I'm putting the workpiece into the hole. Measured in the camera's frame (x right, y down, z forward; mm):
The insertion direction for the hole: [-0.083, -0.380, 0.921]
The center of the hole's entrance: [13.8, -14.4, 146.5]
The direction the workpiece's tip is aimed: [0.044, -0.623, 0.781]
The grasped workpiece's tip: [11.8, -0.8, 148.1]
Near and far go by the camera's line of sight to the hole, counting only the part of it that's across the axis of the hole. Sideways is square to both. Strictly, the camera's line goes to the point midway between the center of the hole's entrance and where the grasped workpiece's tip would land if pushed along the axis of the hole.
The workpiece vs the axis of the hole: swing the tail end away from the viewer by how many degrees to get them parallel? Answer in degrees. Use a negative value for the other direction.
-12
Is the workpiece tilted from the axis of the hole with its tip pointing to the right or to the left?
right
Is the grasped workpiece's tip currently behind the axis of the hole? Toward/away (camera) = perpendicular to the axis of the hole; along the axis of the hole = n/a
yes
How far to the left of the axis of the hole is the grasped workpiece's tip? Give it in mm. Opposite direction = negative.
8.0
